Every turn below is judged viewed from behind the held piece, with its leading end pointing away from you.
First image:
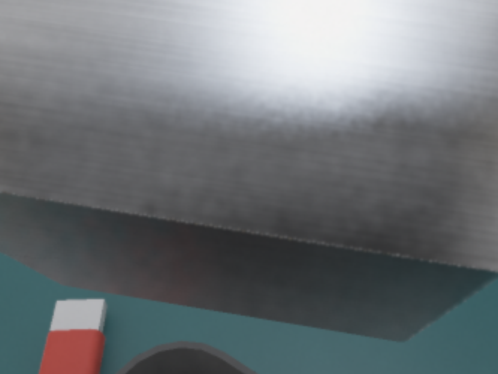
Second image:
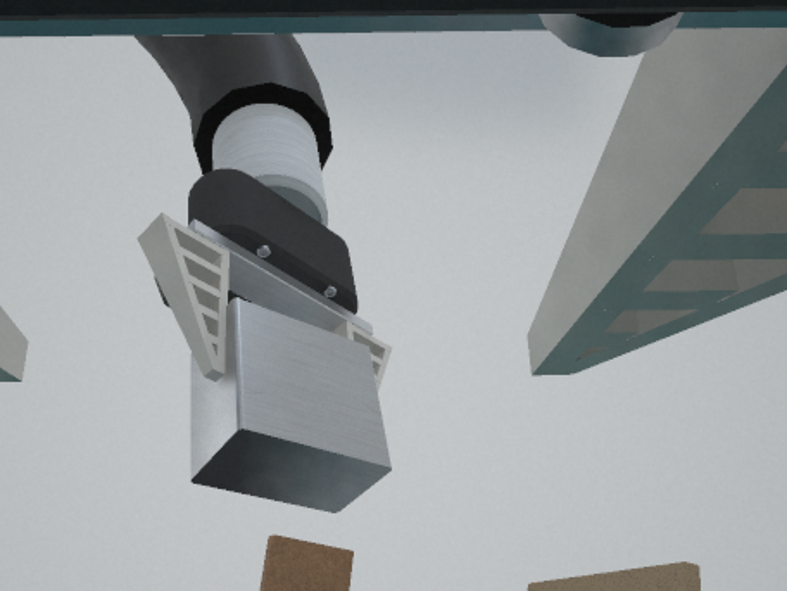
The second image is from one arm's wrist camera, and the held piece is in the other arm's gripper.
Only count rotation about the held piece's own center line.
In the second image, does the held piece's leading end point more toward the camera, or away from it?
Toward
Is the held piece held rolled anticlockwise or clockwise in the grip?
Clockwise
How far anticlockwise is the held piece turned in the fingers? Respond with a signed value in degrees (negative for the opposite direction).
-10
